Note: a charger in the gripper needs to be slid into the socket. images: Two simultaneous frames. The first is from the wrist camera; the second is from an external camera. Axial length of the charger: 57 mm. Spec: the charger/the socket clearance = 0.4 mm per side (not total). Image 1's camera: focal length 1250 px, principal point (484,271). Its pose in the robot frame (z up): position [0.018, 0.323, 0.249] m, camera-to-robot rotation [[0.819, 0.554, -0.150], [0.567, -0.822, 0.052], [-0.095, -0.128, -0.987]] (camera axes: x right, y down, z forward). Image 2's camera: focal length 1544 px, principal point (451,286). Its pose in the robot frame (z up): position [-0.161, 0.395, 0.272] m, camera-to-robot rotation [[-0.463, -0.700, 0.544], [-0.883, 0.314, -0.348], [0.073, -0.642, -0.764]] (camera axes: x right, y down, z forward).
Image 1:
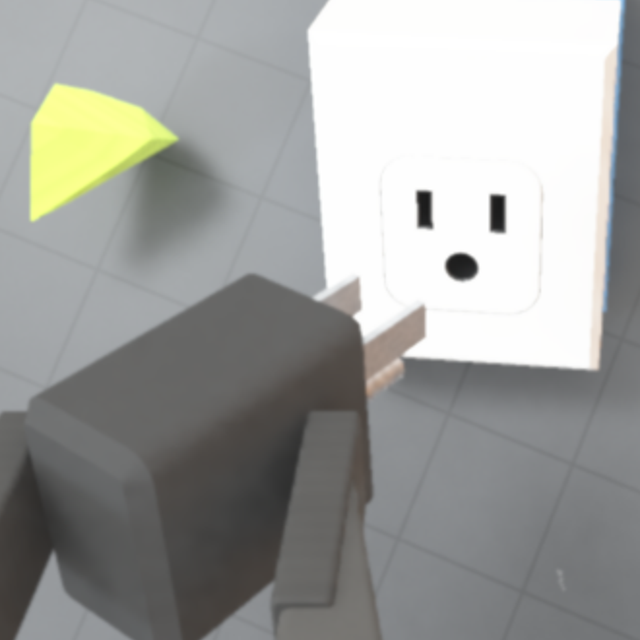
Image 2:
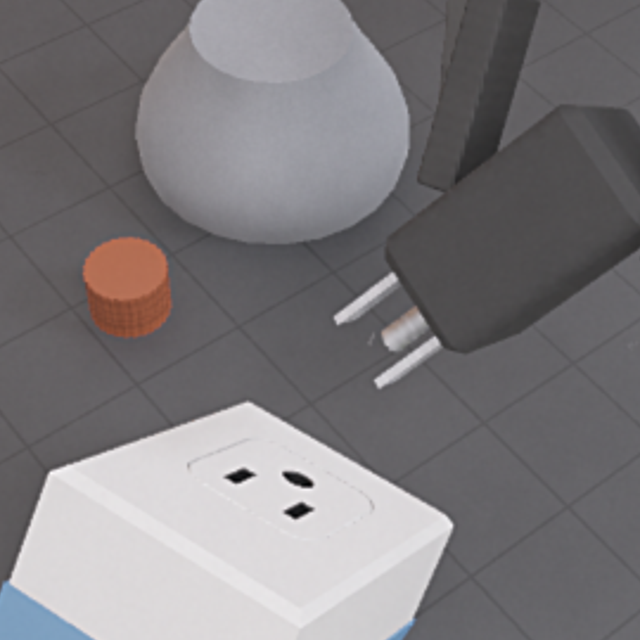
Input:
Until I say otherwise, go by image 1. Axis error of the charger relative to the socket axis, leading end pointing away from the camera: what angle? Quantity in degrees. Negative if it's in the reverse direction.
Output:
-9.7

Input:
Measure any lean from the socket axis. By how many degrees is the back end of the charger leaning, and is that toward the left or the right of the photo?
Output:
28.2°, toward the left.

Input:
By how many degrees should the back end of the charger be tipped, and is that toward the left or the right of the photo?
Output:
28.2°, toward the right.

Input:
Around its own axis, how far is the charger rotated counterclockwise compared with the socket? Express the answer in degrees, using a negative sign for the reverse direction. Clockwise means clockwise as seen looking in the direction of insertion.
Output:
0.0
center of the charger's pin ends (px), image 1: (392,331)
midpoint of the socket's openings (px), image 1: (461,238)
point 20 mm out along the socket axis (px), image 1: (444,297)
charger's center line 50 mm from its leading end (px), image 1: (134,510)
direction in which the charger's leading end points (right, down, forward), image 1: [0.60, -0.41, 0.69]
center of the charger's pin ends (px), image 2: (375,346)
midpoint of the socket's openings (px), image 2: (283,486)
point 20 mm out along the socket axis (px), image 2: (322,389)
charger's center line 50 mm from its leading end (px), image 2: (603,179)
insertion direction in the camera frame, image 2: [-0.38, 0.89, 0.26]
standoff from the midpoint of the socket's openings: 31.8 mm
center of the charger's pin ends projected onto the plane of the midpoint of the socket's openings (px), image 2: (310,504)
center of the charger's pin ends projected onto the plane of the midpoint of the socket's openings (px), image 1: (426,233)
